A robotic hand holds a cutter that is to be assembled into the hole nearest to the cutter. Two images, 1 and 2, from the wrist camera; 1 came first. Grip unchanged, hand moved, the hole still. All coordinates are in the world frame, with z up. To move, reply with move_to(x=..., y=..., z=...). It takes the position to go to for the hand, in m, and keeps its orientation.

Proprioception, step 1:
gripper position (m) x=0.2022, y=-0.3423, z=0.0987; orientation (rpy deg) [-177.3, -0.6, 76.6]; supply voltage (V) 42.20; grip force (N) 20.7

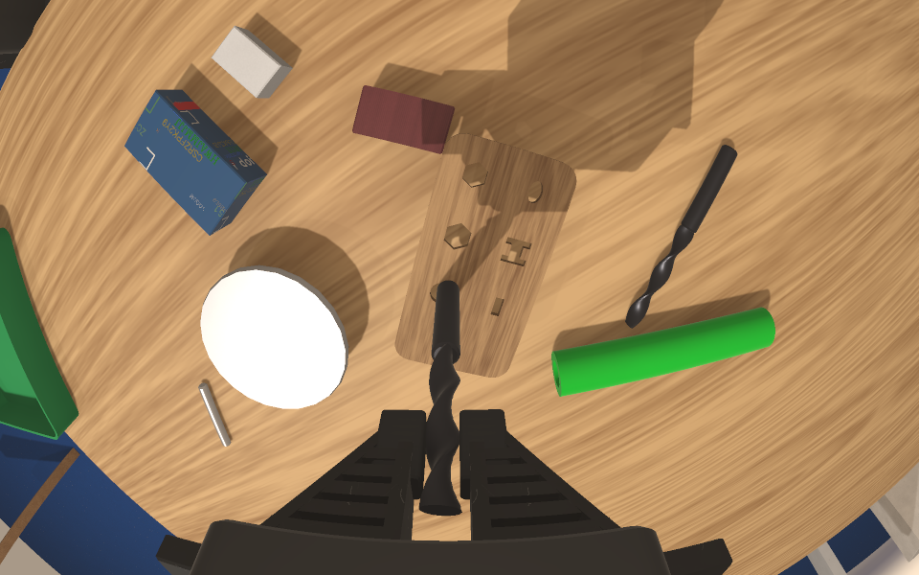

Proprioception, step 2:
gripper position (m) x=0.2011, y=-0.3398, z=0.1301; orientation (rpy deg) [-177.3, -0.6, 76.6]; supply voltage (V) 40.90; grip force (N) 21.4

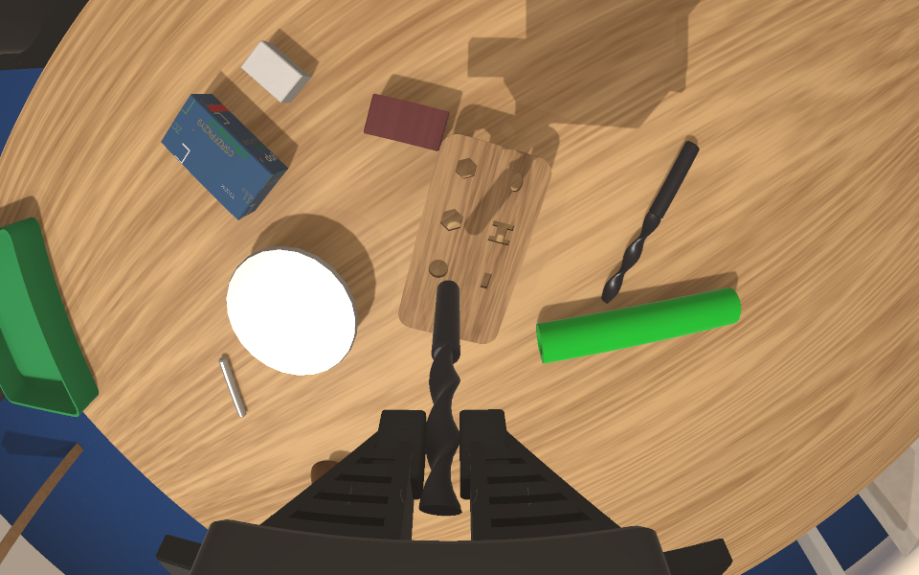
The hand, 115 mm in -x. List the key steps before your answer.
Now at x=0.2011, y=-0.3398, z=0.1301
Move by x=-0.1150, y=0.0000, z=0.0000
x: 0.2011 - 0.1150 = 0.0861
y: -0.3398 + 0.0000 = -0.3398
z: 0.1301 + 0.0000 = 0.1301
Answer: move_to(x=0.0861, y=-0.3398, z=0.1301)
